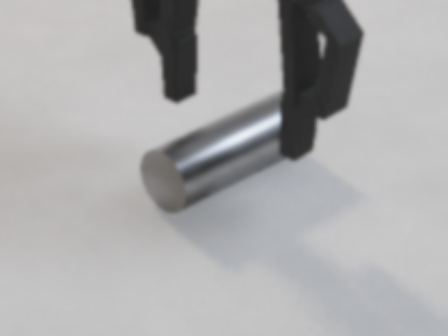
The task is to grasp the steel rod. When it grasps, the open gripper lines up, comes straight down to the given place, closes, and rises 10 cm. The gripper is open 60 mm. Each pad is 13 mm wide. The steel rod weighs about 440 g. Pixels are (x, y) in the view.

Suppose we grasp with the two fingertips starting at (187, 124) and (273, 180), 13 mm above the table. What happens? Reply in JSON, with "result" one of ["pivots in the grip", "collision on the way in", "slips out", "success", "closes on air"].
{"result": "success"}
